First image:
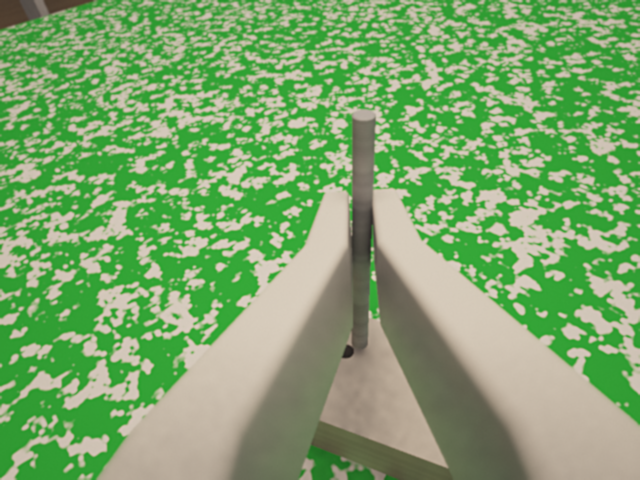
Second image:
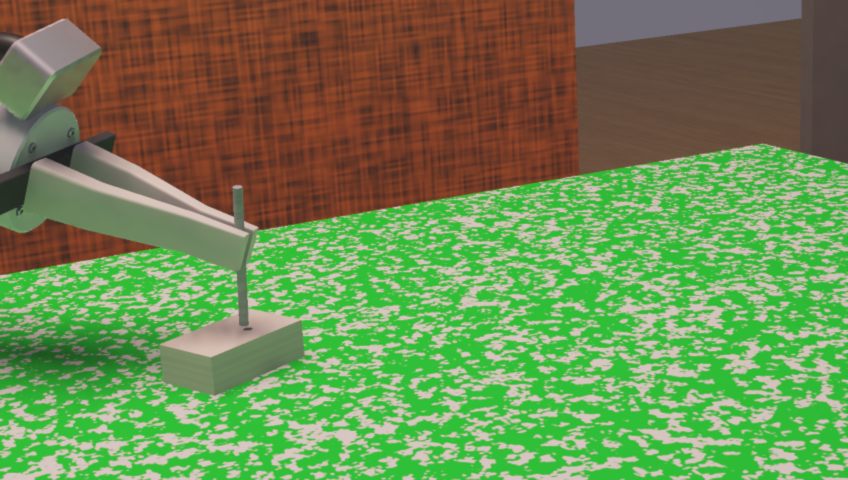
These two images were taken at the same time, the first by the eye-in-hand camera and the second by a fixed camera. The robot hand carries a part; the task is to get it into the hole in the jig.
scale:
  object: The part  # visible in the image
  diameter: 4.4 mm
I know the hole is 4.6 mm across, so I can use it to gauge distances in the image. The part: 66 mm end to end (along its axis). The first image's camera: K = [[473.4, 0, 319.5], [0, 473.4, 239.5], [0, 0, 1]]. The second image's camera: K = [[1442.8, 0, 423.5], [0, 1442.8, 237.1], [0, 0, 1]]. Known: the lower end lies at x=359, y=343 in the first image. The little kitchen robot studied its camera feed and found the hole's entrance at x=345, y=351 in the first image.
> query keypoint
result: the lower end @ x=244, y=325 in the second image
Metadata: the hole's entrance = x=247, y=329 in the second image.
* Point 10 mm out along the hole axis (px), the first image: x=343, y=329
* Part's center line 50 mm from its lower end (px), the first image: x=362, y=187
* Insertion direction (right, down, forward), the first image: [0.10, 0.72, 0.68]
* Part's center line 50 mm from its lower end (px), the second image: x=239, y=220
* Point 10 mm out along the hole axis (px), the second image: x=245, y=308
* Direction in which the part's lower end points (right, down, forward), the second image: [0.00, 0.94, 0.33]
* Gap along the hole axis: 3.3 mm
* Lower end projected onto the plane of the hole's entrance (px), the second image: x=244, y=331
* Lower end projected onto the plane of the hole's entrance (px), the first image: x=360, y=350
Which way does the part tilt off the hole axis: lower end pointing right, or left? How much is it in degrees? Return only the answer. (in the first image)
Left, 3°
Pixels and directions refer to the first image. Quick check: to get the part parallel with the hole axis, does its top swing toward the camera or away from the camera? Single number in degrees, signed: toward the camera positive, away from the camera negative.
4
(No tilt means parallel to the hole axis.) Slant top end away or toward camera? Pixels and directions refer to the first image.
toward
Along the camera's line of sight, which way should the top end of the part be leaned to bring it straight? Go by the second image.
Away from the camera
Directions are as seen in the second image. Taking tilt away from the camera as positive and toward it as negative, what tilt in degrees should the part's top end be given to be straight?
+5°
